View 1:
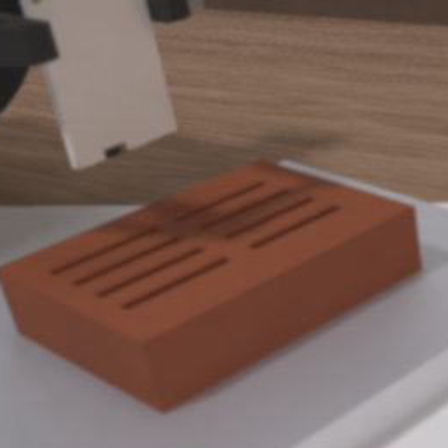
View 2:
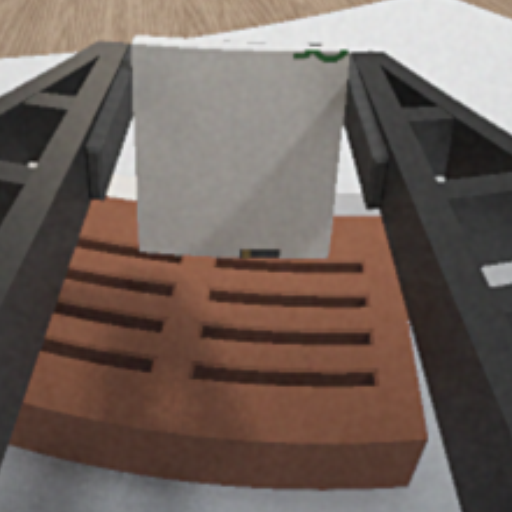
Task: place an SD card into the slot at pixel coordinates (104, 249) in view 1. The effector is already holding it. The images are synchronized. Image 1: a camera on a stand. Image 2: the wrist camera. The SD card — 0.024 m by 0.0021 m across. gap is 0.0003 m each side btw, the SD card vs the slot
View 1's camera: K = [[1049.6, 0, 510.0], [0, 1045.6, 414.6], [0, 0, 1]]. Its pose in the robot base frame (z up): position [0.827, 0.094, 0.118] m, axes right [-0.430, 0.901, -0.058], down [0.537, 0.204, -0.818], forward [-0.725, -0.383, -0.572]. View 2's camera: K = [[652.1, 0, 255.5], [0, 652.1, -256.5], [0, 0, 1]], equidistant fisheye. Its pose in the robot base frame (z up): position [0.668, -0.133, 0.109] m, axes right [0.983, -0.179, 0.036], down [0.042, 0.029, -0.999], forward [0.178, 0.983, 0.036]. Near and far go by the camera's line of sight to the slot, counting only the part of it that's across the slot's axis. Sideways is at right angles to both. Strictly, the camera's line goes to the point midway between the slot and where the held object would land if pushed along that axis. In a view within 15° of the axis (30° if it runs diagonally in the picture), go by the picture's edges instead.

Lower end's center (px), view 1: (127, 149)
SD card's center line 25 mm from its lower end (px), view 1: (91, 19)
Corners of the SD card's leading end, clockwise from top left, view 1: (72, 168), (171, 129), (177, 130), (79, 170)
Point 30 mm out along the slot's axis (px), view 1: (61, 108)
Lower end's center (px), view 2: (233, 253)
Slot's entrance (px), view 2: (284, 377)
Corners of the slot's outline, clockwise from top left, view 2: (194, 363), (374, 370), (375, 384), (192, 376)
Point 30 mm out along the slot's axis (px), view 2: (299, 233)
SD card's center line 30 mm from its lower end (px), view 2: (240, 60)
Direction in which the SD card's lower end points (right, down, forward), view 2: [-0.04, 1.00, -0.04]
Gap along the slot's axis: 20 mm
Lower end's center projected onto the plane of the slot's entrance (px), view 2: (230, 344)
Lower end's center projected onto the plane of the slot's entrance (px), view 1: (152, 242)
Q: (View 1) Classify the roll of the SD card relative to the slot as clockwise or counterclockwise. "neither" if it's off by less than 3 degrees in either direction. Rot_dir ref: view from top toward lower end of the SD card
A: Counterclockwise
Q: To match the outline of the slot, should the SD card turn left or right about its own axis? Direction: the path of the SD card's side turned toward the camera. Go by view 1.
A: Left
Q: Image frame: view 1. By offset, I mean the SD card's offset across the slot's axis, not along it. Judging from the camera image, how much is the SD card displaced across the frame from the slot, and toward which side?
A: 10 mm toward the right
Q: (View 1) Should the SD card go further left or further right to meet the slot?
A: left
